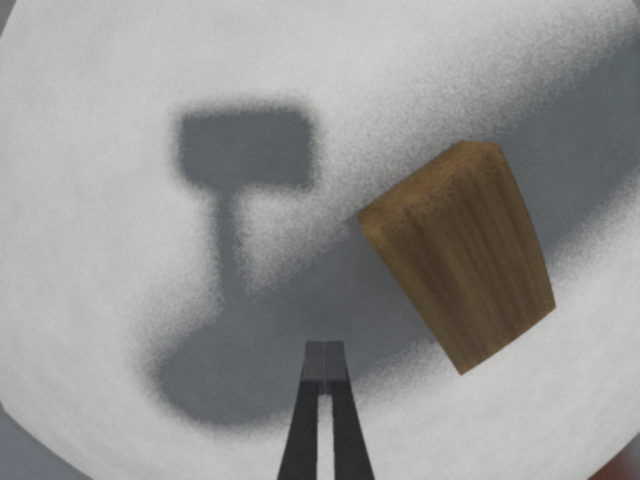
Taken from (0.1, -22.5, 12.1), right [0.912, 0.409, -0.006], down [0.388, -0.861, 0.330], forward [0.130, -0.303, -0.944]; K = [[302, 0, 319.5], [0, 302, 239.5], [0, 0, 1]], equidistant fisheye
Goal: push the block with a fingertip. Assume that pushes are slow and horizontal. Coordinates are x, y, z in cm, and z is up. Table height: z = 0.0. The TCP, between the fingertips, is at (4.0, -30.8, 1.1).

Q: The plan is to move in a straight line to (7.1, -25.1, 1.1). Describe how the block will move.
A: It slides along with almost no turn.

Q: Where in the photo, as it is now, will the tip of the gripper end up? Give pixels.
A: (445, 271)

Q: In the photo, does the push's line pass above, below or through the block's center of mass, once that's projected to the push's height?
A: Through it
